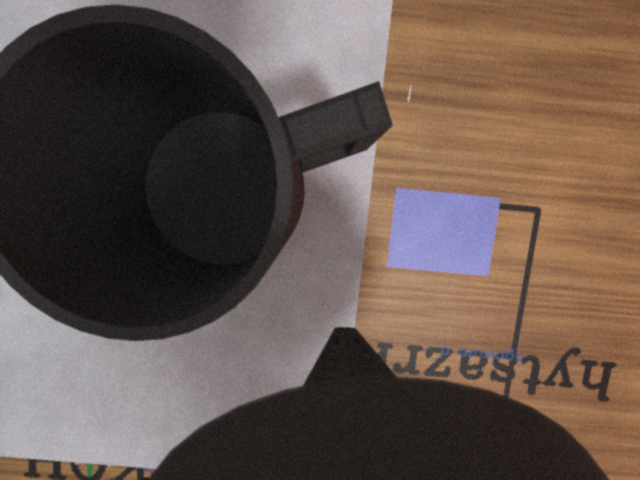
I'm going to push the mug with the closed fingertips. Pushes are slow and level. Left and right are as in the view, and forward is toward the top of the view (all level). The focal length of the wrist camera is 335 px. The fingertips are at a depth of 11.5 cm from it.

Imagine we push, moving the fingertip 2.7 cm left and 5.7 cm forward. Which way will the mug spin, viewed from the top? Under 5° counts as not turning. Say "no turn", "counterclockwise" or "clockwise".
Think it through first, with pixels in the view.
The push goes from [344, 337] to [261, 169].
In the view, it goes mostly up.
The center of mass is at [213, 183]. Projected to the push's height, it's at [200, 181].
The push's line passes right of the center of mass.
Pushing up, right of the center of mass, turns it counterclockwise.
Answer: counterclockwise

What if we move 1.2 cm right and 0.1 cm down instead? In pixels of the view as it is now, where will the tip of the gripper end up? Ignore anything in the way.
[379, 335]

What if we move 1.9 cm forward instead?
[344, 284]
